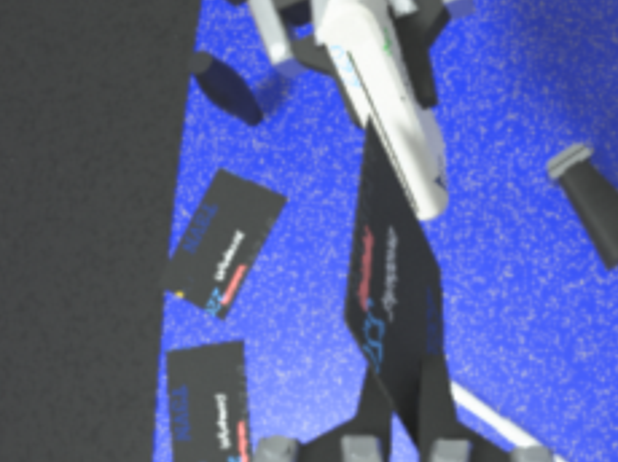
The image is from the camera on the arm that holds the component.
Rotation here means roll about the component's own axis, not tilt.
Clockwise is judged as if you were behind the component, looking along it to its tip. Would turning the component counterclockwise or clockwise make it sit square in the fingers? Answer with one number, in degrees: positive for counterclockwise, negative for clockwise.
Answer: -24
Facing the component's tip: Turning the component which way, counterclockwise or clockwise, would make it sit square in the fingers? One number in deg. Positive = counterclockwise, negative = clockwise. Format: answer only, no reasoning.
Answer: 24
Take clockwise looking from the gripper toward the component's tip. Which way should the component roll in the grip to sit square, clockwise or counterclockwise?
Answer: Clockwise
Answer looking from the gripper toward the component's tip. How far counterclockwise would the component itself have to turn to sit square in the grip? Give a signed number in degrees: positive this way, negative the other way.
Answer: -24
